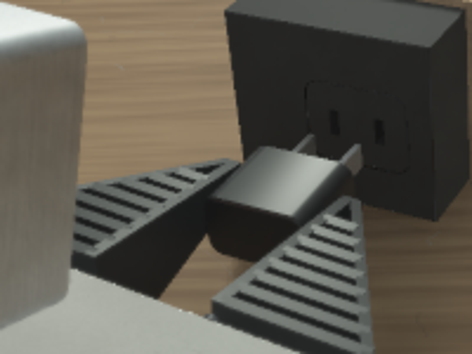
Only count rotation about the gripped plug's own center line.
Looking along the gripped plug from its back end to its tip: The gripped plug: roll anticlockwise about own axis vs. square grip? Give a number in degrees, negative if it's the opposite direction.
5
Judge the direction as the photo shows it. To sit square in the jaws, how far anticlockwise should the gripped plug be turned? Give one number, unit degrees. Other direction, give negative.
-5
